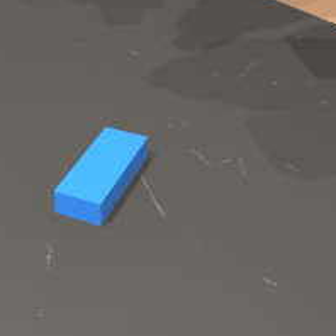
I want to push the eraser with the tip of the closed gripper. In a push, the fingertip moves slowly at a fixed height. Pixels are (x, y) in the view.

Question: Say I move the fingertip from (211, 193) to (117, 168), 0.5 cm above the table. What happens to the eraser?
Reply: It slides, and turns counterclockwise by about 35° (seen from above).
